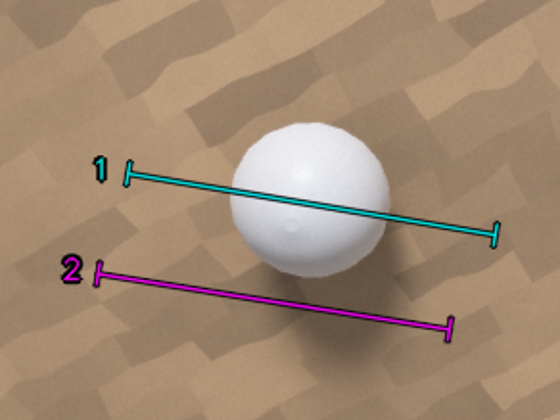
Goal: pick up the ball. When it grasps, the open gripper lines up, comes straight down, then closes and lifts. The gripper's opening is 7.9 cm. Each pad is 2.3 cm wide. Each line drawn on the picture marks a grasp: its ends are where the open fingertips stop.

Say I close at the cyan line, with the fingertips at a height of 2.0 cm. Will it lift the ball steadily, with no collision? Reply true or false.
true
